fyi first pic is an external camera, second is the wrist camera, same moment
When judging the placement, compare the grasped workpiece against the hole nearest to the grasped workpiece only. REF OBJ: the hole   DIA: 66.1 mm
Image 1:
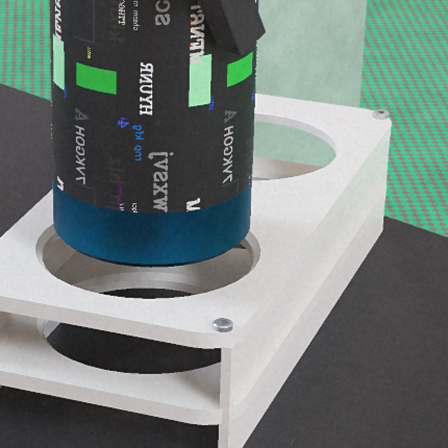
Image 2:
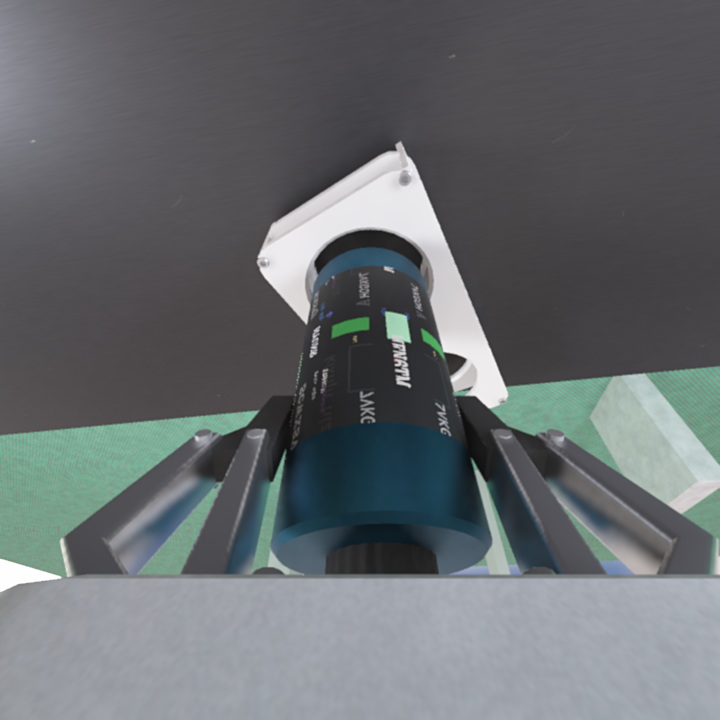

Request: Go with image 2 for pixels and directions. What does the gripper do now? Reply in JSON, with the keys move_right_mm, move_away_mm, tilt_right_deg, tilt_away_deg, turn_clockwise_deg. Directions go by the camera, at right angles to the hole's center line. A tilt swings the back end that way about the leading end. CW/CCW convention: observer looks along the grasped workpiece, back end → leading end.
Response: {"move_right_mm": 0.1, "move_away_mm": -1.4, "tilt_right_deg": 0, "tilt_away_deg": 0, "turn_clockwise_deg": 0}
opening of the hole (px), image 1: [147, 248]
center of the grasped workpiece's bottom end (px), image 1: [151, 227]
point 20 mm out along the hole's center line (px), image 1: [148, 188]
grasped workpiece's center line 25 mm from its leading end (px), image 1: [152, 152]
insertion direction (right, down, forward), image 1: [0.00, 0.89, 0.46]
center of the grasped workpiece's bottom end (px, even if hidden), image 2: [369, 299]
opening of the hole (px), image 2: [369, 289]
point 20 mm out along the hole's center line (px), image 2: [370, 312]
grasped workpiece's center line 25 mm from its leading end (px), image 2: [370, 329]
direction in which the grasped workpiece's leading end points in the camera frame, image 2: [-0.01, -0.71, 0.70]
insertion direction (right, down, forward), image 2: [0.00, -0.71, 0.70]
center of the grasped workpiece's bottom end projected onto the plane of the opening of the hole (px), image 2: [369, 292]
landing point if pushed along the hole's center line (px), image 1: [151, 246]
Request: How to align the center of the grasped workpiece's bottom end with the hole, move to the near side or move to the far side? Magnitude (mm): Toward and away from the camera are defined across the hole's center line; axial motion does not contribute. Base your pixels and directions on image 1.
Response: near side, 0.9 mm
